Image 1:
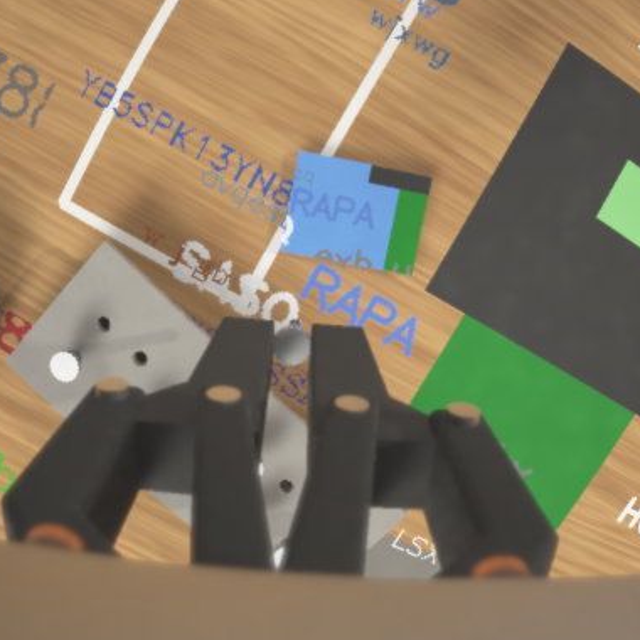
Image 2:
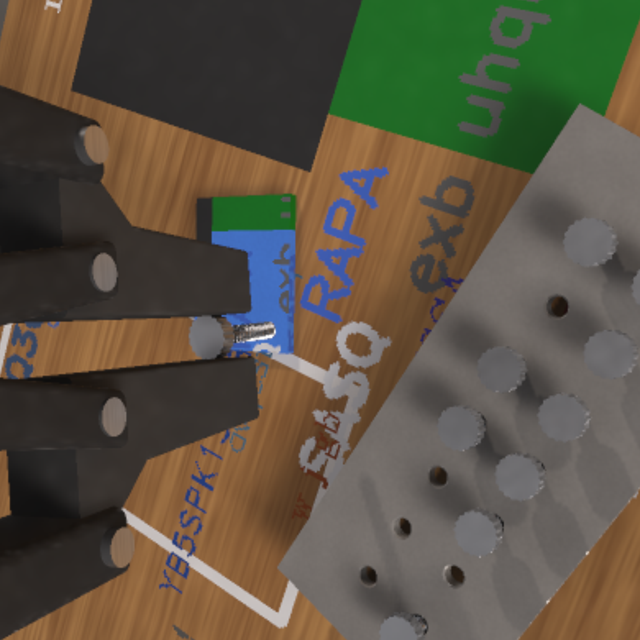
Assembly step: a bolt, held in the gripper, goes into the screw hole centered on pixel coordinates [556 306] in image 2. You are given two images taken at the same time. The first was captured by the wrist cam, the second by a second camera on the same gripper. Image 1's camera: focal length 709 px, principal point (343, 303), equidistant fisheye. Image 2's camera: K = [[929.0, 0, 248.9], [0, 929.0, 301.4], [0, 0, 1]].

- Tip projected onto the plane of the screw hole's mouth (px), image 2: (315, 326)
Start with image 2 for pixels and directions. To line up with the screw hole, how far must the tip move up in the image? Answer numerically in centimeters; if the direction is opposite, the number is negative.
0.08
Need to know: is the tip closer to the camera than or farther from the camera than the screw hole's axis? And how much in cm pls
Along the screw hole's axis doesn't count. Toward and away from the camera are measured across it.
Farther, 4.46 cm
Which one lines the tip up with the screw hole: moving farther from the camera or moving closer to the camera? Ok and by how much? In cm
Closer, 4.46 cm
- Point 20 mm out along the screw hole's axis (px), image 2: (511, 309)
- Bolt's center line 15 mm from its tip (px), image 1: (292, 343)
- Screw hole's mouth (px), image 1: (285, 486)
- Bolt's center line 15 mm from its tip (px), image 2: (215, 336)
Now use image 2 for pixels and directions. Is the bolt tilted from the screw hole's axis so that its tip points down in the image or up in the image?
Up
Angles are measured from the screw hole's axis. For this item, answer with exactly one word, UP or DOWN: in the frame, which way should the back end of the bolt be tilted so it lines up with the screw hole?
UP
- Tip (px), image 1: (295, 325)
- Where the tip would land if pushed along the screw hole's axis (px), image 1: (296, 309)
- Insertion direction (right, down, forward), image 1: [-0.05, -0.20, 0.98]
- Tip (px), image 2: (269, 330)
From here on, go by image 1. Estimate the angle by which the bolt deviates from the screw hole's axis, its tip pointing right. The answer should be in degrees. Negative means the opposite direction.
1.6
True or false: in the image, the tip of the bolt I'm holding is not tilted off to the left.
True
